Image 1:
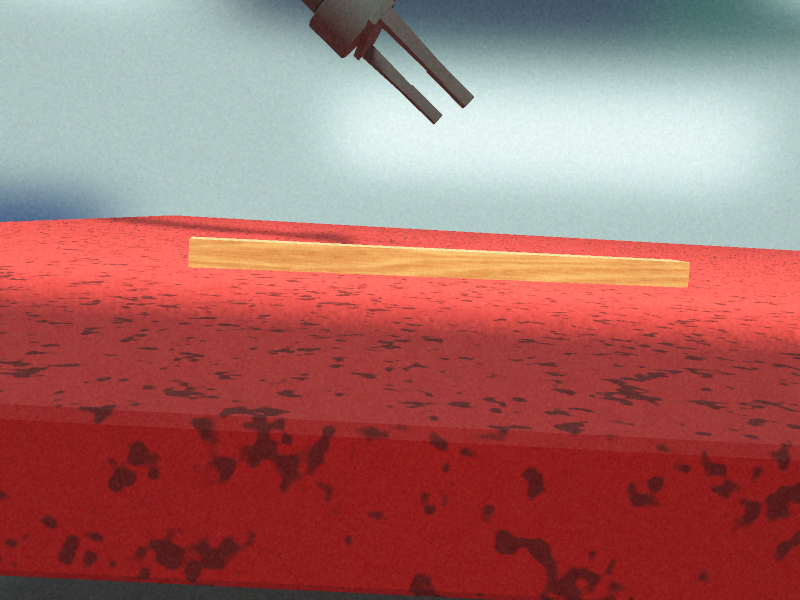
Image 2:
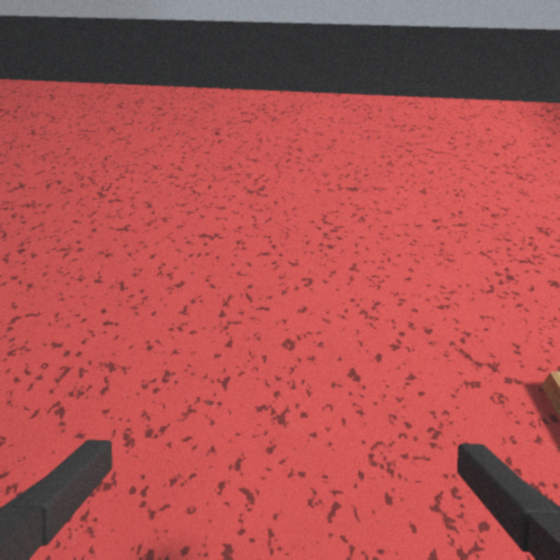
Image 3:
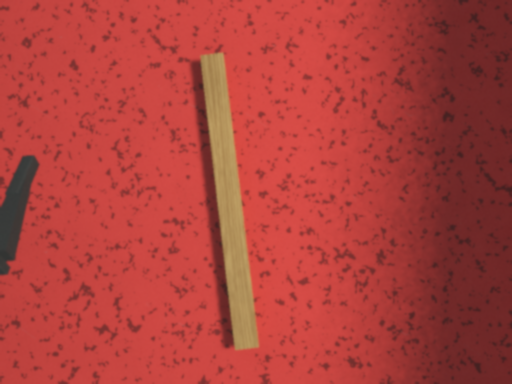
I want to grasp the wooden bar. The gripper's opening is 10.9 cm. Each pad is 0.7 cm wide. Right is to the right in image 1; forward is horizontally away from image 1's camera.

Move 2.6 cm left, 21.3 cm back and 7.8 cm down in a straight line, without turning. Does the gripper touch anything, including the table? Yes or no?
No
